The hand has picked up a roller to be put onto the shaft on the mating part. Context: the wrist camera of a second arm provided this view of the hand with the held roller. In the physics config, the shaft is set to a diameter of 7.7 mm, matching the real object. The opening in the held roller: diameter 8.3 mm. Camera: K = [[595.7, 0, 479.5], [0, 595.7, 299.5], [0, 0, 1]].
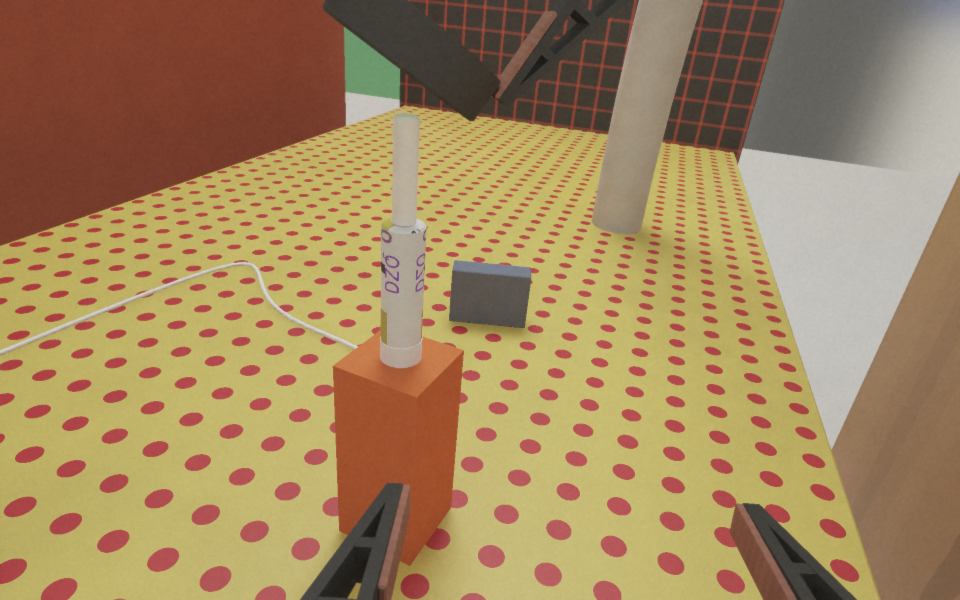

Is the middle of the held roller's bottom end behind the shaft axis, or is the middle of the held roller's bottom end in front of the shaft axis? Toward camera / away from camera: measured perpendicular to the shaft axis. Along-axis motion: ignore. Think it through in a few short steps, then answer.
Bottom at (400, 68), shaft at (406, 115)
Gap along the axis ≈ 13.1 mm
Pushed straight on, it lands at (399, 117)
Its miss has a component of 2.3 px toward the viewer
Scale that way ≈ 0.69 px/mm
Offset = 2.3 / 0.69 = 3.3 mm
Answer: in front
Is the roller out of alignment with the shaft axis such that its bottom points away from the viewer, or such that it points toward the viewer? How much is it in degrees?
toward, 7 degrees
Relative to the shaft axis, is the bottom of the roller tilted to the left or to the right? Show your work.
Bottom at (400, 68)
10 mm back along its center line: (420, 36)
If it were straight, that would be at (400, 28)
The difference has a component of 20.2 px to the right
At about 3.76 px/mm, that's 20.2 / 3.76 = 5.4 mm
Its top leans asin(5.4 / 10) = 33° that way, so its bottom points to the left
Answer: left
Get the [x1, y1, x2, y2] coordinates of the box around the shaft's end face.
[395, 113, 417, 117]
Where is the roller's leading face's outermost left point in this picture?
(321, 9)
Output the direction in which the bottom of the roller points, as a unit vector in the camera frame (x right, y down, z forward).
[-0.59, 0.77, 0.23]
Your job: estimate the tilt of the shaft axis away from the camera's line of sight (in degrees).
79 degrees
